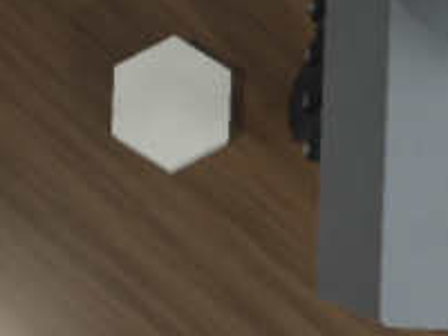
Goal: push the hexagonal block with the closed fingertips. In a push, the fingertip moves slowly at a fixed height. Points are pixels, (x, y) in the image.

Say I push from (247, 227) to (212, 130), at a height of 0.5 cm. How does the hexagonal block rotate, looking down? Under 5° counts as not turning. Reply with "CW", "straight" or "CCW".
CCW
